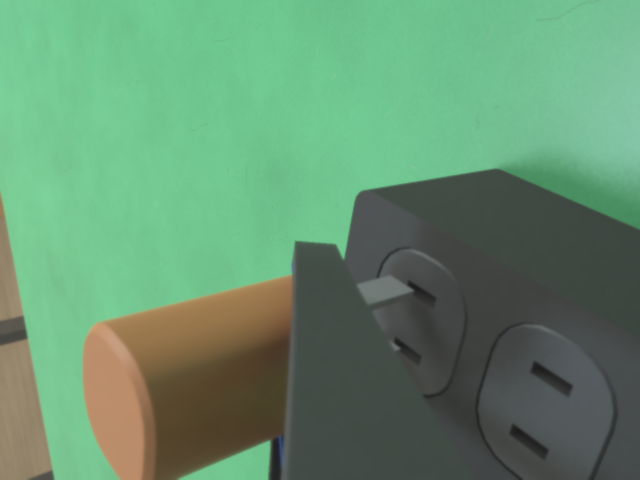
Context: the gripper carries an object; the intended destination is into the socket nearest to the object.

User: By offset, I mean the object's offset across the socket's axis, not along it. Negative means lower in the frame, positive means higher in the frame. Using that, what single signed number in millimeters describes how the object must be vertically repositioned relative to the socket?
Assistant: -3 mm

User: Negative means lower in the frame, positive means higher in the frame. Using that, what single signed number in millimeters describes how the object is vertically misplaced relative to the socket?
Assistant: +3 mm

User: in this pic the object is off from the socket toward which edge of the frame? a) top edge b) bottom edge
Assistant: a

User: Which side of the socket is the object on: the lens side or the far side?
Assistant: the far side
